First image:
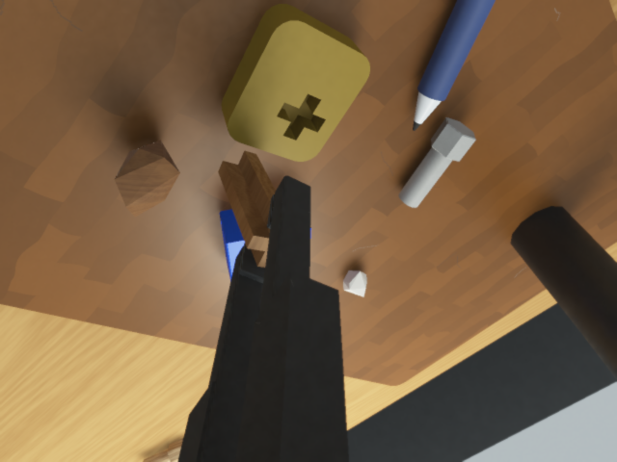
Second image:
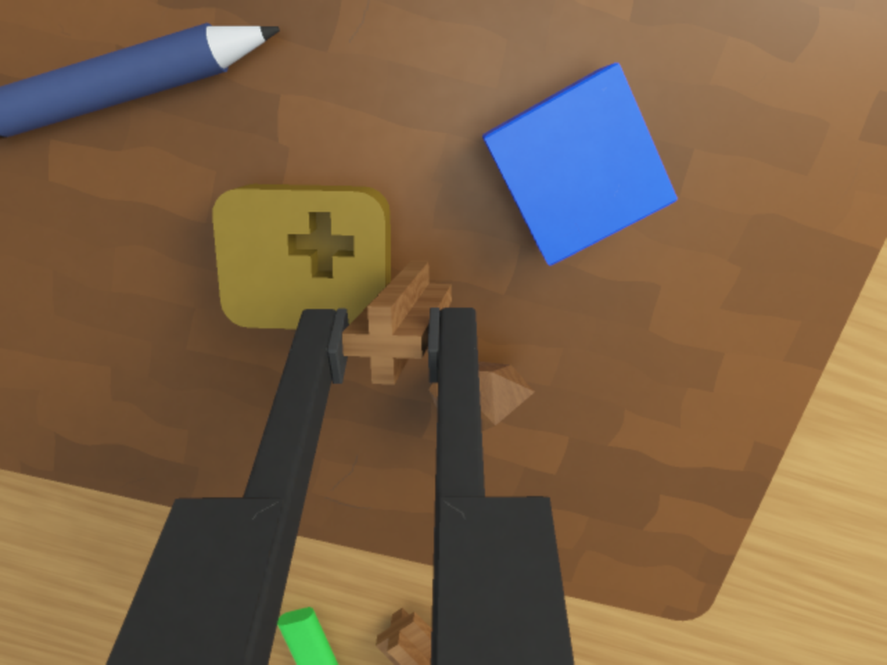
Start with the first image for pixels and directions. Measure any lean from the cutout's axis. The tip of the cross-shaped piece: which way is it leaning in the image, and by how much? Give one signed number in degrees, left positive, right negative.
5°
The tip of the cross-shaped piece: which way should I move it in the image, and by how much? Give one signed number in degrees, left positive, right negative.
-5°
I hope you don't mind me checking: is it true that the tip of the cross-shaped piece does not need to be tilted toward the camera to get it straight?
No
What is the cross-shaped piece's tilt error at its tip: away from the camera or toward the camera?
The tip is off by 5° away from the camera.
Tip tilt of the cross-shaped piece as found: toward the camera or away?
As found, the tip is tilted 5° away from the camera.
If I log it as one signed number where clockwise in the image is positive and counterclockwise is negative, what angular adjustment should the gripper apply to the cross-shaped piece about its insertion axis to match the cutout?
2°
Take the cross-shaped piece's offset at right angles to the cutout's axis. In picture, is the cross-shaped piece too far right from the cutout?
No
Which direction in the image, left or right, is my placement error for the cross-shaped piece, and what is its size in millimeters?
Left, 31 mm
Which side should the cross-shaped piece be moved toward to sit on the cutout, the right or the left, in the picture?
right
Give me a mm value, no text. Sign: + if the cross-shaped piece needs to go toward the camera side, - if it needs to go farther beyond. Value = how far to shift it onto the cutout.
12
